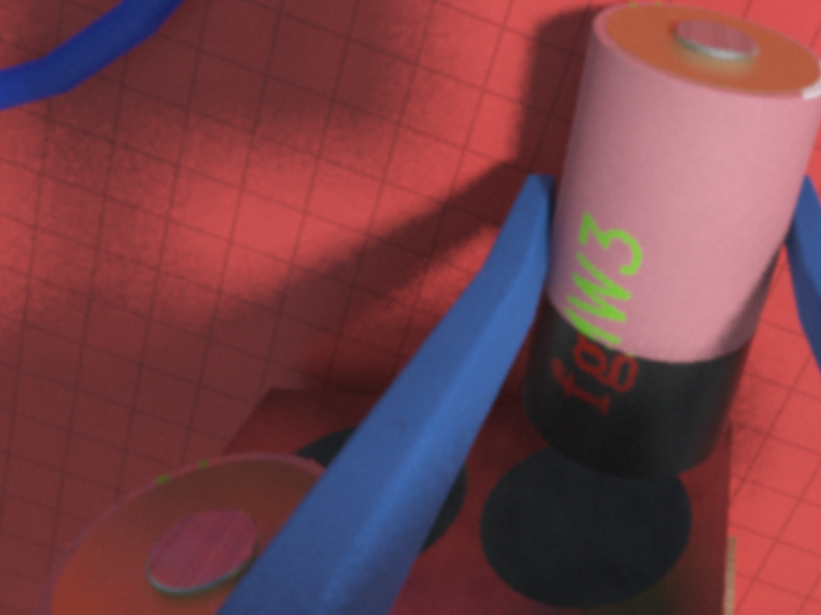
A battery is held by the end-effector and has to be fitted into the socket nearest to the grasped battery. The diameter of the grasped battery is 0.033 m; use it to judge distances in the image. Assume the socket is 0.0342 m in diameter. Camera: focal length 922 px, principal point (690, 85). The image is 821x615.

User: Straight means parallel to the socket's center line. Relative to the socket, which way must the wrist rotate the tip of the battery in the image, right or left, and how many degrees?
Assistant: Right, 10.8 degrees

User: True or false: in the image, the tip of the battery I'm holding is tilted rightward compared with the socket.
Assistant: False

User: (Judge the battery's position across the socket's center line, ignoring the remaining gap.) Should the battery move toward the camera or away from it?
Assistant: toward

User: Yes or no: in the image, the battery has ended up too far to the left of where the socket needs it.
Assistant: No

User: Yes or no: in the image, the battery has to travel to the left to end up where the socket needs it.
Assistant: Yes
